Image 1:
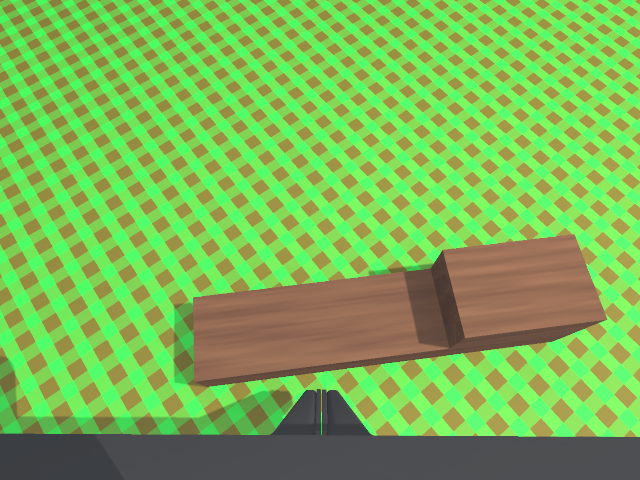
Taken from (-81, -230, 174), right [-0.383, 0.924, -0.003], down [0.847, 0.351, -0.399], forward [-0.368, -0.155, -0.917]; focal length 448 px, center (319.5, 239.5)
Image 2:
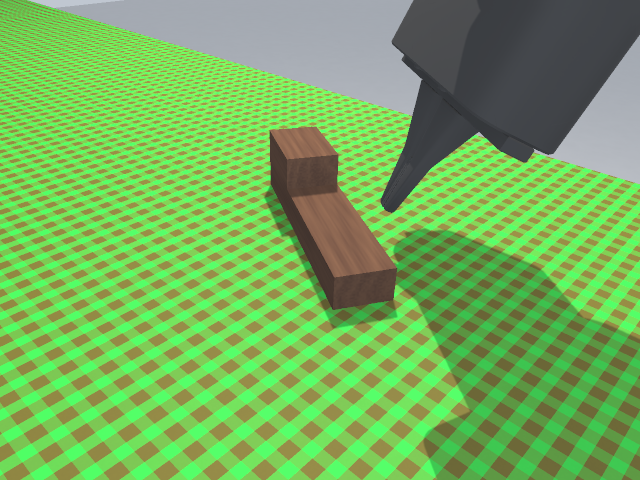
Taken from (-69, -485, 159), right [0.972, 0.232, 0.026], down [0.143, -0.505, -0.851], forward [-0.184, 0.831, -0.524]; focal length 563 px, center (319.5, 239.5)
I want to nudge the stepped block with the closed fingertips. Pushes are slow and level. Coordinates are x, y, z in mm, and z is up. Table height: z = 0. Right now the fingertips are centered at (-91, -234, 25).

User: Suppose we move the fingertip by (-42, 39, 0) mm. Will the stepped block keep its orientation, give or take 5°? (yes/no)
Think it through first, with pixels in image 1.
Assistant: The push goes from (321, 397) to (477, 321).
In image 1, it goes mostly right.
The center of mass is at (410, 313). Projected to the push's height, it's at (416, 304).
The push's line passes below the center of mass.
Pushing right, below the center of mass, turns it counterclockwise.
Answer: no

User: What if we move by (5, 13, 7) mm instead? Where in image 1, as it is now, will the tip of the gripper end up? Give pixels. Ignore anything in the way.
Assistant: (357, 431)

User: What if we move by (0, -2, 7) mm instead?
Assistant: (314, 392)
